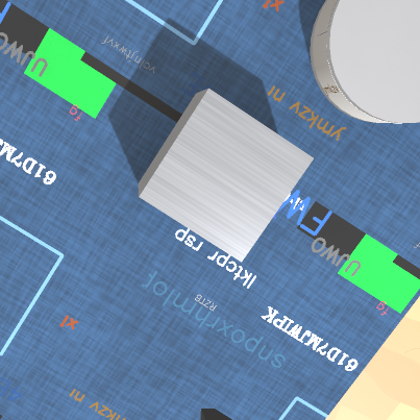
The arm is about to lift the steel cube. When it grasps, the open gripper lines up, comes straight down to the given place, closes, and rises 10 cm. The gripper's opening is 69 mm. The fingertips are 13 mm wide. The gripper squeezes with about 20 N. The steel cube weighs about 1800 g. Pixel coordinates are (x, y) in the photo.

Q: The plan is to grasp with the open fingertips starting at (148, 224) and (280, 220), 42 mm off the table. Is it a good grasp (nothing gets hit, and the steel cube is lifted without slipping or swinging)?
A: No
